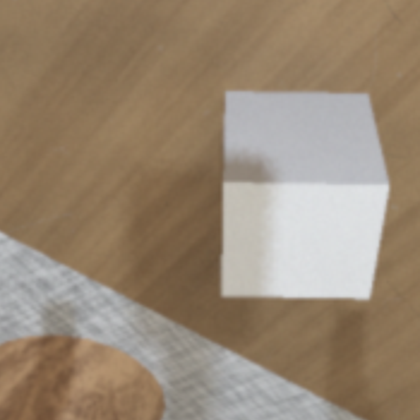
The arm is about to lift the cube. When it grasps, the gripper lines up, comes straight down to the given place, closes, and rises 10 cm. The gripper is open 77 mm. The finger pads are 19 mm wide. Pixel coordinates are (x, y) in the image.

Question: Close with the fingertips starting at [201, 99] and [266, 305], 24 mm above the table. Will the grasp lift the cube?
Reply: Yes.
